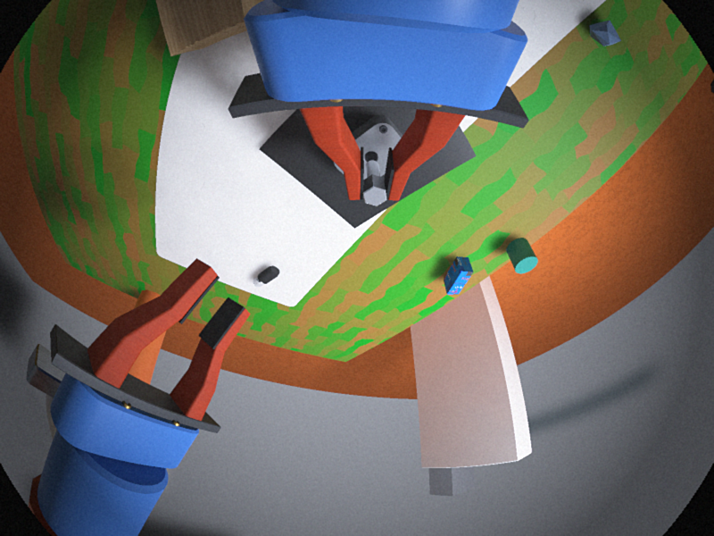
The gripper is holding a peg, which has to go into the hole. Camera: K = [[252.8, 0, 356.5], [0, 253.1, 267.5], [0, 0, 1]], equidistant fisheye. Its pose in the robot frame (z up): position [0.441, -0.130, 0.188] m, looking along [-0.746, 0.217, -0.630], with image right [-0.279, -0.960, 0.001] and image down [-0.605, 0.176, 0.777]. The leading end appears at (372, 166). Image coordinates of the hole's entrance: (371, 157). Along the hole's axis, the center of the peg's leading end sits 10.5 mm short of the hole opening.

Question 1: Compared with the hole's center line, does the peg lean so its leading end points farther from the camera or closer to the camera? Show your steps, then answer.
Leading end at (372, 166)
30 mm back along its center line: (374, 192)
If it were straight, that would be at (374, 190)
The difference has a component of 2.1 px farther from the camera
At about 1.42 px/mm, that's 2.1 / 1.42 = 1.5 mm
Its tail end leans asin(1.5 / 30) = 3° that way, so its leading end points closer to the camera
Answer: closer
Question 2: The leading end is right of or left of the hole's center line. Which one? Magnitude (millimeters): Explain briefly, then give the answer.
Leading end at (372, 166), hole at (371, 157)
Gap along the axis ≈ 10.5 mm
Pushed straight in, it lands at (371, 159)
Its miss has a component of 0.2 px right
Scale that way ≈ 1.43 px/mm
Offset = 0.2 / 1.43 = 0.1 mm
Answer: 0.1 mm right
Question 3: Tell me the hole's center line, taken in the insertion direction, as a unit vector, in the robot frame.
[0.00, 0.00, -1.00]
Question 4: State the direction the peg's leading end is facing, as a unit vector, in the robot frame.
[0.05, -0.01, -1.00]
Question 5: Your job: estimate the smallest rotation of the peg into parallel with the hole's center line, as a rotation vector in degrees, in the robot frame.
[1, 3, 0]
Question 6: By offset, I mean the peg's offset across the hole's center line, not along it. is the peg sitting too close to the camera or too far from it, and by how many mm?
too far from the camera, 1.5 mm
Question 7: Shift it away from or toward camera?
Toward
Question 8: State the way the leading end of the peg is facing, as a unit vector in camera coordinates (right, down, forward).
[0.00, -0.81, 0.59]
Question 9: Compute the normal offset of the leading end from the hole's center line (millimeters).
1.5
